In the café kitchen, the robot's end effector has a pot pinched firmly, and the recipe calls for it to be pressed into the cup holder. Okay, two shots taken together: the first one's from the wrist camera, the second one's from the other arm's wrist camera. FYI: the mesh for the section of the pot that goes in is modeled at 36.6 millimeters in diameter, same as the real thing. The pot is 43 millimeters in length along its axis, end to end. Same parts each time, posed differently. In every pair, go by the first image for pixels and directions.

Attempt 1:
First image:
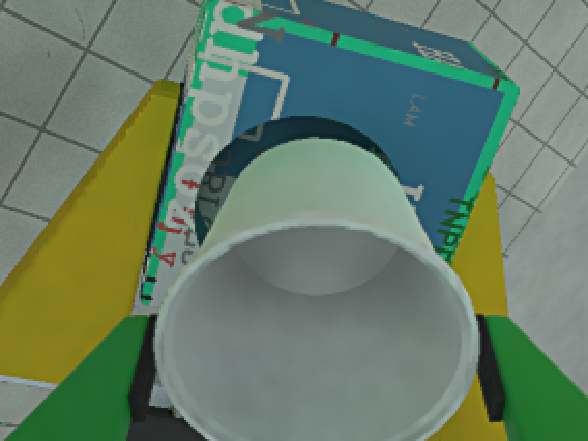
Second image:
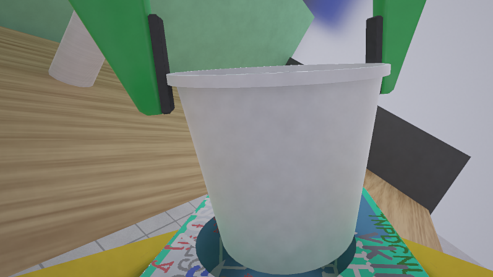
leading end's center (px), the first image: (316, 221)
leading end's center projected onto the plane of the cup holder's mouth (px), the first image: (315, 215)

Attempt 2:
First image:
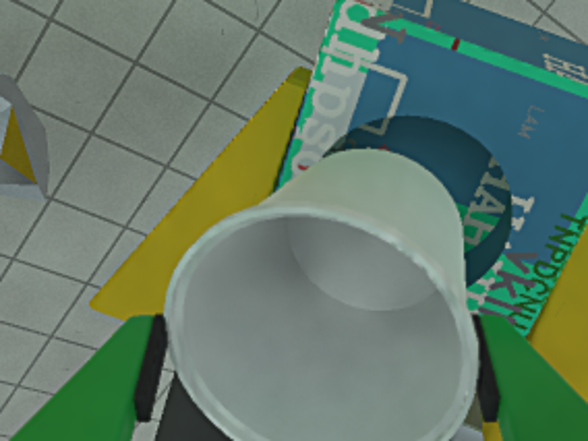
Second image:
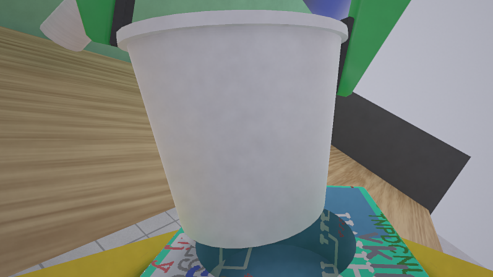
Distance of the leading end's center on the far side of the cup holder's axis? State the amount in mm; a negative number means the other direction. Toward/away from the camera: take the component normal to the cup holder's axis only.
2
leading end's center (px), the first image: (371, 234)
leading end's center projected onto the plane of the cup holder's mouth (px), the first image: (376, 214)
